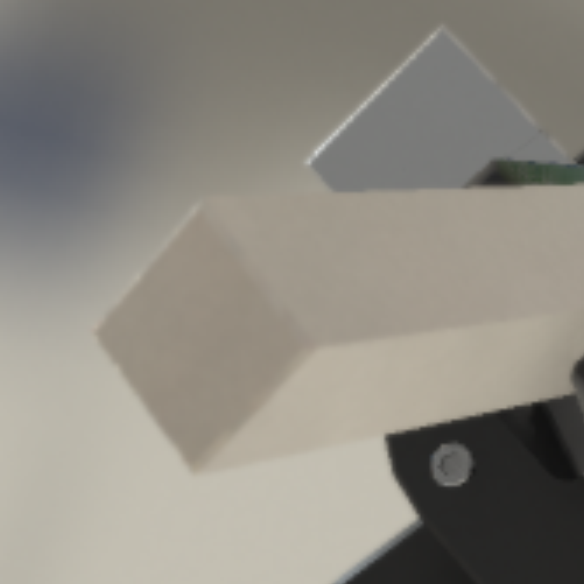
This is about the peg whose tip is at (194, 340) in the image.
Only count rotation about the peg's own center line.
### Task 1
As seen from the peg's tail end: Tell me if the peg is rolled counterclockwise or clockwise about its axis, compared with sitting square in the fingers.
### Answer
Counterclockwise
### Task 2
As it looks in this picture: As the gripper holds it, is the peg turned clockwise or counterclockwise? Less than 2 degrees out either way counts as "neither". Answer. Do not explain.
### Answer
Clockwise
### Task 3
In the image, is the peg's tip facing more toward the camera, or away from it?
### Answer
Toward
